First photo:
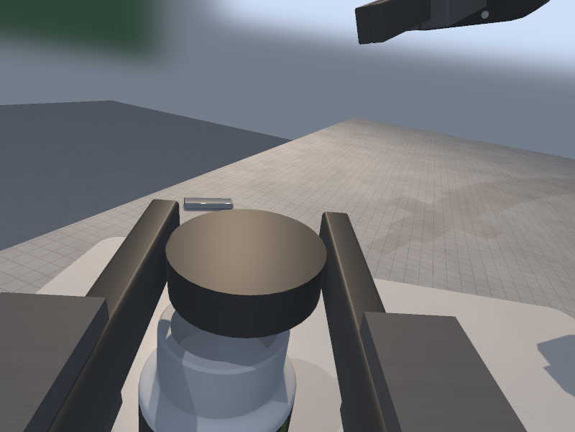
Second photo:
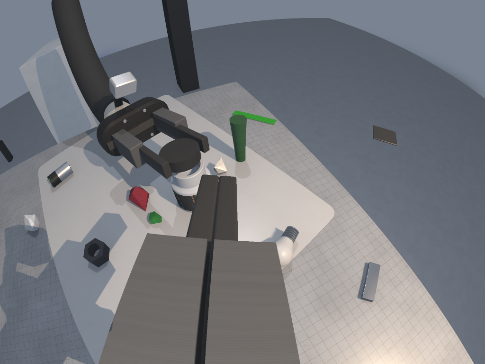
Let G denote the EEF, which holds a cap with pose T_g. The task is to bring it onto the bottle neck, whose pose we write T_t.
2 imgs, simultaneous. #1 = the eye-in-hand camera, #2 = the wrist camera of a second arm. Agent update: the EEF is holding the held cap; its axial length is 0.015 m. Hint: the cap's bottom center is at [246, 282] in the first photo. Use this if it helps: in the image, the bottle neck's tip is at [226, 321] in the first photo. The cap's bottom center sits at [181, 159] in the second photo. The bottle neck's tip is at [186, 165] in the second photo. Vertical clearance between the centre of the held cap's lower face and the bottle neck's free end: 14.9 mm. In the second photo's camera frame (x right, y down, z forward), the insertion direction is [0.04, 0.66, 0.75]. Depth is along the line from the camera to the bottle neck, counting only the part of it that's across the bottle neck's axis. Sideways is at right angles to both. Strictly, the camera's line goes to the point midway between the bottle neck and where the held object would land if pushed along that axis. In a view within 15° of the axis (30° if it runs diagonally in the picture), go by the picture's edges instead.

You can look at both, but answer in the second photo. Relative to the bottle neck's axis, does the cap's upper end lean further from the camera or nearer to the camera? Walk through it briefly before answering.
If it were straight, the cap would be seen about 49° from end-on
It's seen about 54° from end-on
Its upper end leans 54 - 49 = 5° further from the camera, so its bottom points nearer to the camera
Final answer: further

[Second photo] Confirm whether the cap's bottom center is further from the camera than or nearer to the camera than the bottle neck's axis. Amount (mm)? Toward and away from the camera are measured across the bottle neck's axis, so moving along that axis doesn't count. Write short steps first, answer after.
The second photo: bottom at [181, 159], bottle neck at [186, 165]
The first photo: bottom at [246, 282], bottle neck at [226, 321]
Let g be the gap along the axis, d the offset away from the second photo's camera, and s the offset to the right in the second photo
s ≈ -3.9 mm
In the second photo it looks 8.6 mm out along the axis: 0.74 g + 0.68 d + 0.01 s = 8.6
In the first photo it looks 12.2 mm out along the axis: 0.78 g - 0.54 d + 0.32 s = 12.2
Solving: g = 14.8 mm, d = -3.5 mm
Final answer: 3.5 mm nearer

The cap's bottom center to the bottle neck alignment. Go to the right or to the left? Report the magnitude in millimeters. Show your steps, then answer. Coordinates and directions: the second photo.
Bottom at [181, 159], bottle neck at [186, 165]
Gap along the axis ≈ 14.9 mm
Pushed straight on, it lands at [184, 168]
Its miss has a component of 3.1 px to the left
Scale that way ≈ 0.8 px/mm
Offset = 3.1 / 0.8 = 3.9 mm
Final answer: 3.9 mm right
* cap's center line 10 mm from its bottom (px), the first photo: [247, 257]
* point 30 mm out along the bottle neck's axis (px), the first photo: [234, 241]
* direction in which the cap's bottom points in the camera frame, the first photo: [-0.10, 0.89, 0.45]
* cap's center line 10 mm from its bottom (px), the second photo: [179, 152]
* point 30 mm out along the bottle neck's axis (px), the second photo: [181, 147]
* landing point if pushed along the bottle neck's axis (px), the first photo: [241, 320]
